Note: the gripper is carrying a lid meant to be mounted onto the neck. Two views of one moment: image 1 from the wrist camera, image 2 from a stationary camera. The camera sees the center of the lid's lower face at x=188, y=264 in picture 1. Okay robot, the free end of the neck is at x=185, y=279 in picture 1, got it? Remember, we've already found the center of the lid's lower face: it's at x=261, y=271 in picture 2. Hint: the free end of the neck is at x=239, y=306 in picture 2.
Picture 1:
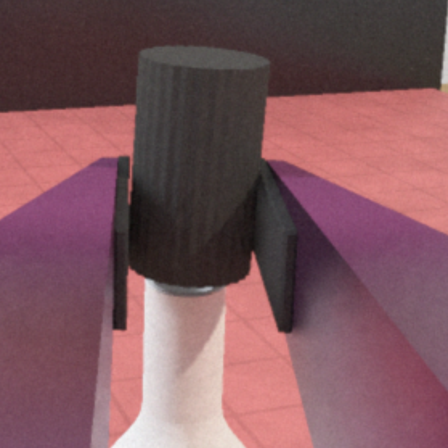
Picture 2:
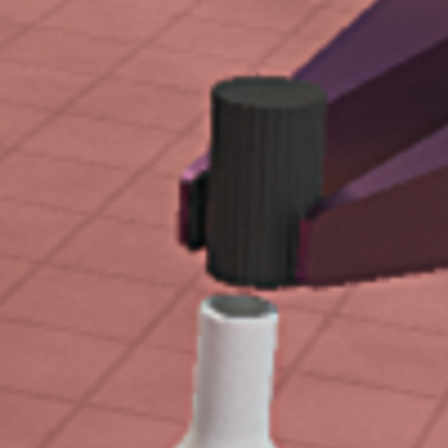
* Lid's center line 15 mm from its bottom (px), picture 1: x=197, y=152
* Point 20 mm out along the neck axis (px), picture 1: x=190, y=135
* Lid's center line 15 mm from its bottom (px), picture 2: x=265, y=172
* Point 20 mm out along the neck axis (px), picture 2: x=249, y=175
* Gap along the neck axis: 4.1 mm
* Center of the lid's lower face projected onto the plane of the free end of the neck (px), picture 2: x=259, y=297
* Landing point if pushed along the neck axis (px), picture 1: x=187, y=293
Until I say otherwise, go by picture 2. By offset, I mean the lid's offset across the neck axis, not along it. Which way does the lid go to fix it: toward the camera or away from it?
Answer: Toward the camera, 4.1 mm.
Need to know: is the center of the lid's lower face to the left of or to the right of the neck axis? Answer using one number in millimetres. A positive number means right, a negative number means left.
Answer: +2.7
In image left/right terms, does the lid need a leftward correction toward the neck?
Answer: Yes
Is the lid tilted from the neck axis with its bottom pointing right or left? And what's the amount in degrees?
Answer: Right, 2 degrees
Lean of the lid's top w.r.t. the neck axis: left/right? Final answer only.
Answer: Left
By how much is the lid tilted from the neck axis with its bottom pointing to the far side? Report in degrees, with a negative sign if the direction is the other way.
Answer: -1
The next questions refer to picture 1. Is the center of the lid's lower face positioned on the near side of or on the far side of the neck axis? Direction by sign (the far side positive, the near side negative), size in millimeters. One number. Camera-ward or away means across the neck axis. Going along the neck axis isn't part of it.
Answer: -4.9
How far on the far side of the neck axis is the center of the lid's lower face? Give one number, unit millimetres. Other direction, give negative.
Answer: -4.9
